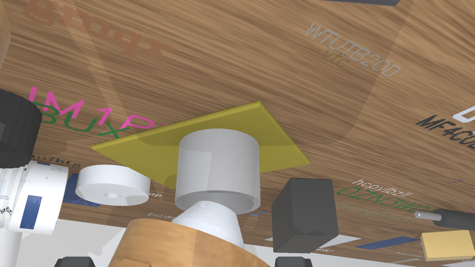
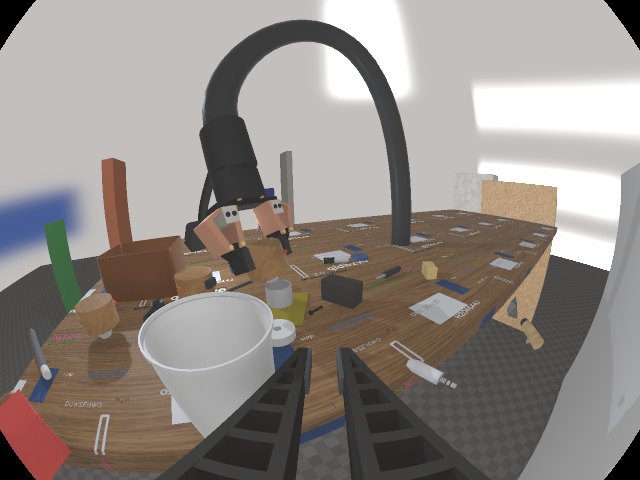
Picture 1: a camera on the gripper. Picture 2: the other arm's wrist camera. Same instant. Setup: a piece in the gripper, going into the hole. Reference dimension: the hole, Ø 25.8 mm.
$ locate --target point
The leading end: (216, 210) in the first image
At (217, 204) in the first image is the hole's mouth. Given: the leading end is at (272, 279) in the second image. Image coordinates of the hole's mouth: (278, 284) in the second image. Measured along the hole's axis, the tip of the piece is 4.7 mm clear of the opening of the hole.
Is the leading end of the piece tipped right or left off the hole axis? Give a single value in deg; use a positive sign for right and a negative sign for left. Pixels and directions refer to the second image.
15
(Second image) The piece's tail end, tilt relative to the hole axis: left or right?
Left
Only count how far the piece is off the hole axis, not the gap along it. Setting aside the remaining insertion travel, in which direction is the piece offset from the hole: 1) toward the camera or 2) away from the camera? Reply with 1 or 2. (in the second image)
2
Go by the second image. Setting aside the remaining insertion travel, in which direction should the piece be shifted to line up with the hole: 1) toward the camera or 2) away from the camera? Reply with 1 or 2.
1
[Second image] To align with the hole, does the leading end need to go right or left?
Right
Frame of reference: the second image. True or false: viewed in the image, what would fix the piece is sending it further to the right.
True
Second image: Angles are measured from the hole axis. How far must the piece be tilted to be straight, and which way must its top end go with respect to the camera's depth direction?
10 degrees, top end away from the camera
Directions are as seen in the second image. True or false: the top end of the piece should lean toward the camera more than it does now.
False
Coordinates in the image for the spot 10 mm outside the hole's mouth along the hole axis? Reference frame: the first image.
(217, 232)
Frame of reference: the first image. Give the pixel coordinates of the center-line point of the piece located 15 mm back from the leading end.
(200, 254)
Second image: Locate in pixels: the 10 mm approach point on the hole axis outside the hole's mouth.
(277, 276)
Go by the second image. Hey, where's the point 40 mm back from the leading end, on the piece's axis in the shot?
(259, 249)
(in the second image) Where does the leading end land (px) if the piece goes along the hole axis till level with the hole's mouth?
(272, 283)
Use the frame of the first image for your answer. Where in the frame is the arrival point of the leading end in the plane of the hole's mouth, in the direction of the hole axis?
(217, 196)
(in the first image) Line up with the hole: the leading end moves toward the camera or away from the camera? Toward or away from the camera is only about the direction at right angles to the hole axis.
Away
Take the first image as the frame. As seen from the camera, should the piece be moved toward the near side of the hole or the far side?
far
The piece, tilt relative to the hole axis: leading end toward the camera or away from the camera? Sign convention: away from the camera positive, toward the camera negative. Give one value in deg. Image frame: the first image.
3
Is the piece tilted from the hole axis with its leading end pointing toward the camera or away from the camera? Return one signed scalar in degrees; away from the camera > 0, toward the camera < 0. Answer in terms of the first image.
3
